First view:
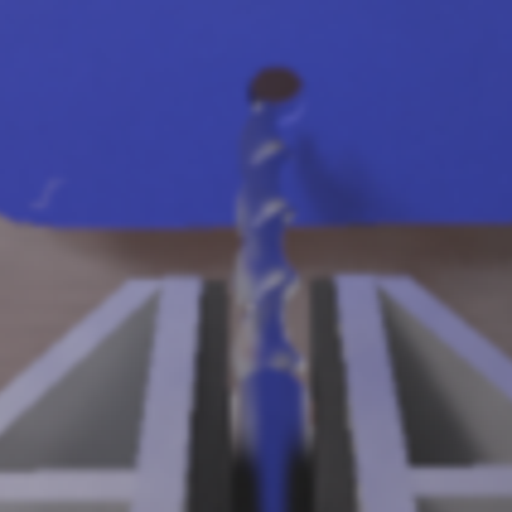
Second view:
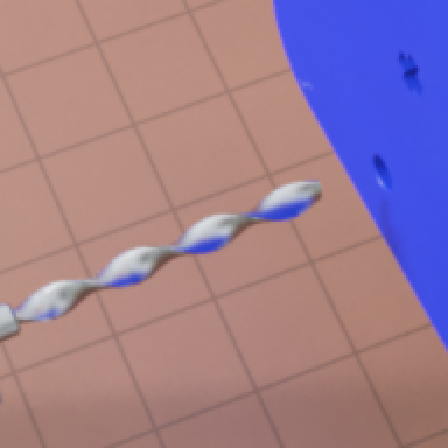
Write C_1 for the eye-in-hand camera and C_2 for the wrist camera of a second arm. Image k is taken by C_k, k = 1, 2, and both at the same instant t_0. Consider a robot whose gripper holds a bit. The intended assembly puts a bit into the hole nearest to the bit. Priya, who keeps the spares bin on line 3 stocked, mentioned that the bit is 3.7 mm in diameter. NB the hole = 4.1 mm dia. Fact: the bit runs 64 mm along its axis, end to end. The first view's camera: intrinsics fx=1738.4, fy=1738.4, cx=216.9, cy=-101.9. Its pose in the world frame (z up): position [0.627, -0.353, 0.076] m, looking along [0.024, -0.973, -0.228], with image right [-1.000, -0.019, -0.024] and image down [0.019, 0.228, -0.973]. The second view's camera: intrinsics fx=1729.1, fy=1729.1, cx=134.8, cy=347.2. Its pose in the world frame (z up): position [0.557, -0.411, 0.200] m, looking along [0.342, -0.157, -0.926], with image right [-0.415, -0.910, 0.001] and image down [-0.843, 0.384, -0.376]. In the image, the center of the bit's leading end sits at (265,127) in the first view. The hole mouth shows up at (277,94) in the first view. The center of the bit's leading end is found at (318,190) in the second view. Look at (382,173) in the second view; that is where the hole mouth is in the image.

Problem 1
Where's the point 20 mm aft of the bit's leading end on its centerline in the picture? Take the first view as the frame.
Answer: (267,256)
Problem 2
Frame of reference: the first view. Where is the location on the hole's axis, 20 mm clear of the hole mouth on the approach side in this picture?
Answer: (281,204)
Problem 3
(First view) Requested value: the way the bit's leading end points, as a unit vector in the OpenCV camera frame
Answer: [0.02, -0.24, 0.97]
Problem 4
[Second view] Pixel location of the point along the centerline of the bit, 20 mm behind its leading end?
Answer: (149,261)
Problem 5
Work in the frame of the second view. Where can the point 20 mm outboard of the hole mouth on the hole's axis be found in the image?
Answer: (215,242)
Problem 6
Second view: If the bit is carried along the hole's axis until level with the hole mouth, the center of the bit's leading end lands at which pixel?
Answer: (378,165)
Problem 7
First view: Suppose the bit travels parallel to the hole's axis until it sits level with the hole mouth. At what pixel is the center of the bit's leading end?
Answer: (264,91)
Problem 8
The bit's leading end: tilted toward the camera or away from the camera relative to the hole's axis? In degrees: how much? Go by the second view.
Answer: toward, 1 degree
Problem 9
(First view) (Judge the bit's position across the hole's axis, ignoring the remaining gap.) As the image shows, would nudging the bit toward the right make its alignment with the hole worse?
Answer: No
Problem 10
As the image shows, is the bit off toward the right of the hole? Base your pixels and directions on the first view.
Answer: No
